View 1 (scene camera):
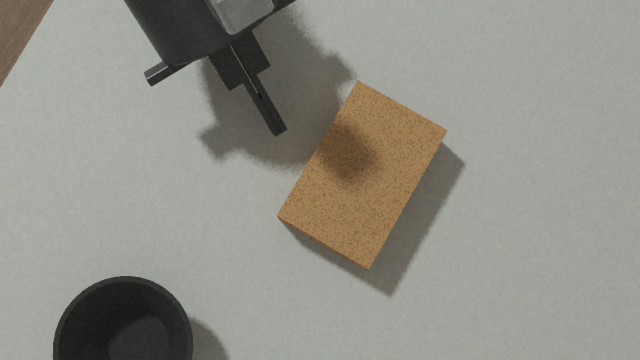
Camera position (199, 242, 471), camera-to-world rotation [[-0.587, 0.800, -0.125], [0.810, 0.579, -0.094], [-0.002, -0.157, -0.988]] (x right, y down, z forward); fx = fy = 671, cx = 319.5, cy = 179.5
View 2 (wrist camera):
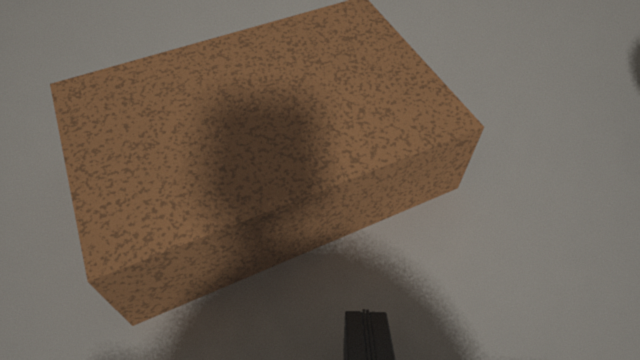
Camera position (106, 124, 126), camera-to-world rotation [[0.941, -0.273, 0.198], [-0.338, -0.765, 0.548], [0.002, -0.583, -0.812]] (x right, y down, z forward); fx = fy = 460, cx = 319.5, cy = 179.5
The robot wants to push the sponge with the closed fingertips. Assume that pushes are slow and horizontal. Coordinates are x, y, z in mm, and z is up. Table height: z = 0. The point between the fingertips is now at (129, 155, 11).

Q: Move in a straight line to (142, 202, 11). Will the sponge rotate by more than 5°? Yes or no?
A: Yes
